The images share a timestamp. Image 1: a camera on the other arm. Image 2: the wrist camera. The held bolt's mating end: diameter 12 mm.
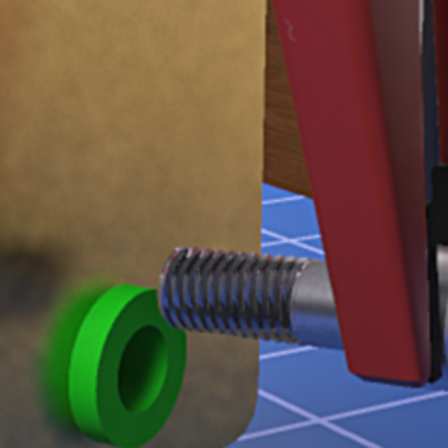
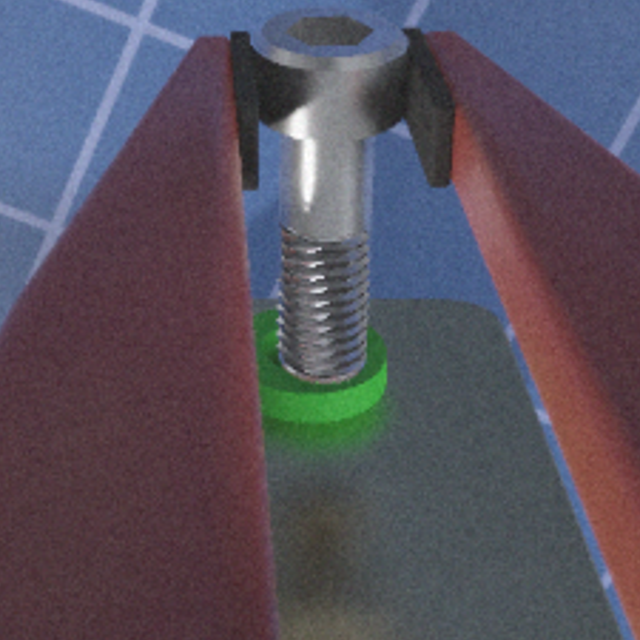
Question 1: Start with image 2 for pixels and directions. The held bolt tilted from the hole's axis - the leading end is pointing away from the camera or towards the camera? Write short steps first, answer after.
If it were straight, the held bolt would be seen about 57° from end-on
It's seen about 54° from end-on
Its back end leans 57 - 54 = 3° towards the camera, so its leading end points away from the camera
Answer: Away
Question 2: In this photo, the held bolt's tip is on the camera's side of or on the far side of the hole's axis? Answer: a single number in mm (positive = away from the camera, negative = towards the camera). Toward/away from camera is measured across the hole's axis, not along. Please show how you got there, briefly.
Image 2: leading end at (321, 358), hole at (306, 347)
Image 1: leading end at (179, 287), hole at (142, 369)
Let g be the gap along the axis, d the offset away from image 2's camera, and s the offset to the right in image 2
s ≈ 2.2 mm
In image 2 it looks -1.3 mm out along the axis: 0.85 g + 0.53 d = -1.3
In image 1 it looks -12.2 mm across the axis (down is positive): 0.95 d + 0.3 s = -12.2
Solving: g = 6.9 mm, d = -13.5 mm
Answer: -13.5
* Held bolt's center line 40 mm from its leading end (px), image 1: (435, 317)
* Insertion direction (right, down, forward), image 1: [-0.84, -0.10, 0.53]
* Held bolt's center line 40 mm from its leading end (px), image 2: (328, 84)
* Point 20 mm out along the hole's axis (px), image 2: (307, 223)
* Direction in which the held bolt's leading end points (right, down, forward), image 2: [0.03, 0.92, 0.38]
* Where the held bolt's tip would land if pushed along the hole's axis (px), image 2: (321, 402)
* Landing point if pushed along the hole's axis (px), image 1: (138, 279)
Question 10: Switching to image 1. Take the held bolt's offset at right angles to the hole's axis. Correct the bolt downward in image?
Yes
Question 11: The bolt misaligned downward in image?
No
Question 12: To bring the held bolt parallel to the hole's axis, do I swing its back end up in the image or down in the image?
Down
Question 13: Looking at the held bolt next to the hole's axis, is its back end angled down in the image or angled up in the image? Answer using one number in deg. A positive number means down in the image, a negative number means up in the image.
-3
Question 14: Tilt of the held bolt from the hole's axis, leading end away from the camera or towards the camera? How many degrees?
Away, 1°
